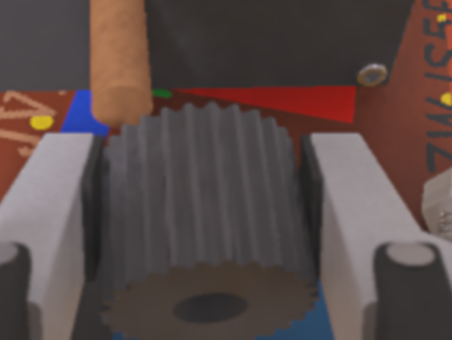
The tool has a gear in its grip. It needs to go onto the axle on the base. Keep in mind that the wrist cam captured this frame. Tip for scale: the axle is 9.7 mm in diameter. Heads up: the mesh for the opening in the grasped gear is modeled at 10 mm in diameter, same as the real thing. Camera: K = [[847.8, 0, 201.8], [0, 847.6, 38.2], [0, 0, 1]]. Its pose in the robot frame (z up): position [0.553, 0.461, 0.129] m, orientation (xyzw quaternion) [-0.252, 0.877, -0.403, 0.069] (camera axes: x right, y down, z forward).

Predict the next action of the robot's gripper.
Tilt the gear's back end 8 degrees toward the viewer, pivoting on its leading end. Move the gear 10.7 mm to the left and 0.9 mm away from the viewer. Then push it straight on.

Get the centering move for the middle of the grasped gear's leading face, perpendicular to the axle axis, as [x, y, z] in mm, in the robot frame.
[8.5, 6.2, -2.1]

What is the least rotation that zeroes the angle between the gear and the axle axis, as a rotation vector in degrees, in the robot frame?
[6, 5, 1]
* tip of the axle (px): (121, 107)
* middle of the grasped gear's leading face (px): (197, 159)
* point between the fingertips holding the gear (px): (202, 181)
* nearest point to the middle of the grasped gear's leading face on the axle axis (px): (124, 170)
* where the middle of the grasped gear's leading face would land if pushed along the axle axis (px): (189, 97)
